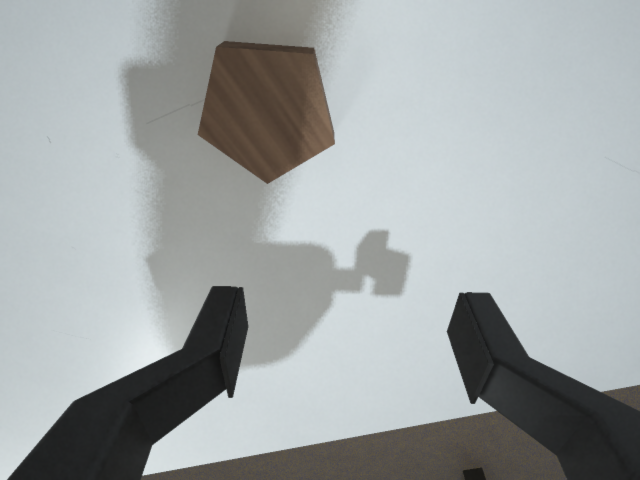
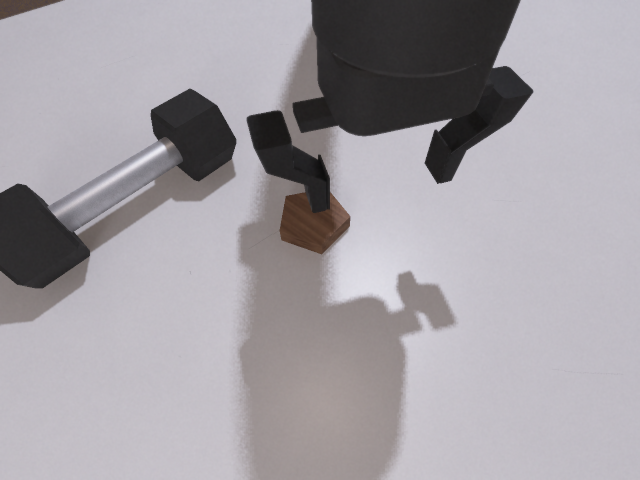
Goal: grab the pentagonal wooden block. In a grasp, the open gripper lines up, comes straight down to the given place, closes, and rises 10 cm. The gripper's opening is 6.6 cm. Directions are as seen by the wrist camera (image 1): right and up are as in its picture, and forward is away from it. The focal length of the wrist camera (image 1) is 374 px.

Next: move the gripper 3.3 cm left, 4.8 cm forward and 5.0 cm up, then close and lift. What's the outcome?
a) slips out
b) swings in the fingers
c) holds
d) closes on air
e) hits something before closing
a

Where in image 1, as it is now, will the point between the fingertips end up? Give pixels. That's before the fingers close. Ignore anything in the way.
(266, 177)
